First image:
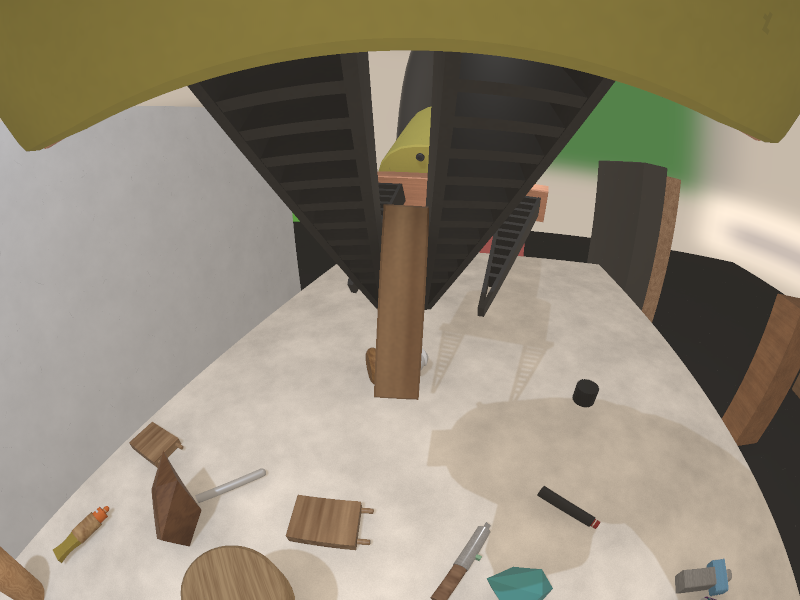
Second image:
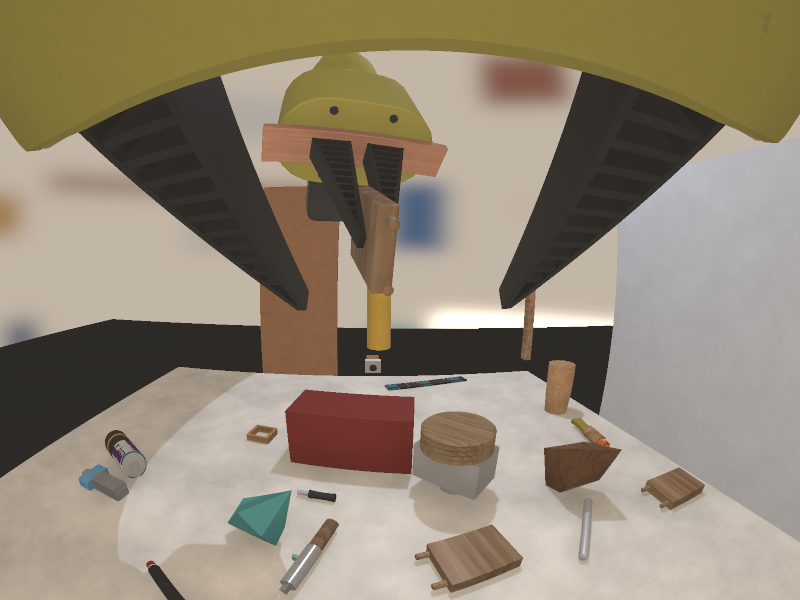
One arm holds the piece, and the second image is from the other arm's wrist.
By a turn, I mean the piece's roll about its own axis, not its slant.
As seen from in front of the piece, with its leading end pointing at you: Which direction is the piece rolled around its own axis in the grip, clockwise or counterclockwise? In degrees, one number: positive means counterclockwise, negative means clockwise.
4
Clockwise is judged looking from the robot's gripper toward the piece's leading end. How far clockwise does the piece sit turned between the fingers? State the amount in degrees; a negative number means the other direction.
4
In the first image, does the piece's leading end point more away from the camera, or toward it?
away
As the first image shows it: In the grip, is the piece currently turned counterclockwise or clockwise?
clockwise
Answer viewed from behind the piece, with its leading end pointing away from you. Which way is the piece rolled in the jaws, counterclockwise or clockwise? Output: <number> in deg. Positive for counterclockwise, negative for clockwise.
-4
